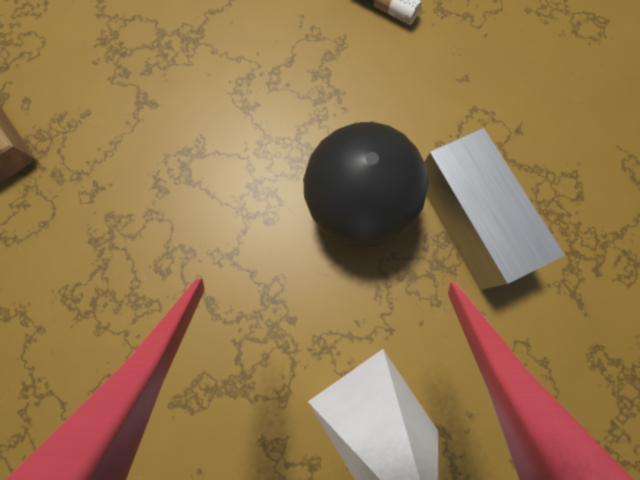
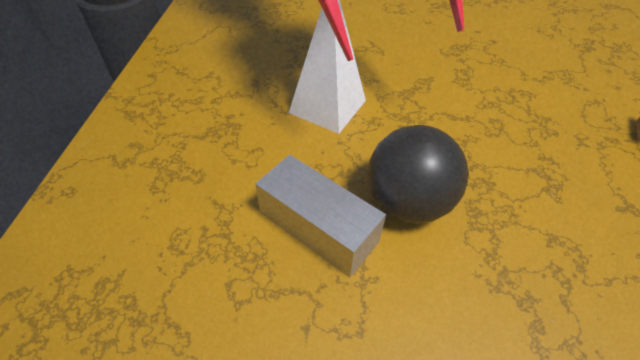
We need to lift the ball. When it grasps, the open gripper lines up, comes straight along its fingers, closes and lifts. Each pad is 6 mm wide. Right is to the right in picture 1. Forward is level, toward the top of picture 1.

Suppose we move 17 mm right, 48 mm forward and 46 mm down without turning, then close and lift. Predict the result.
It slips out of the fingers as they lift.

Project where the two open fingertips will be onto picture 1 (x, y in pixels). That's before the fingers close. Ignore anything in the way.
[271, 202] and [444, 204]

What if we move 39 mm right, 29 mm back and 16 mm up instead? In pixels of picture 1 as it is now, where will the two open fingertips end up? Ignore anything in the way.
[305, 370] and [603, 376]

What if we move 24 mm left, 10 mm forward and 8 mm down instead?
[153, 261] and [379, 265]
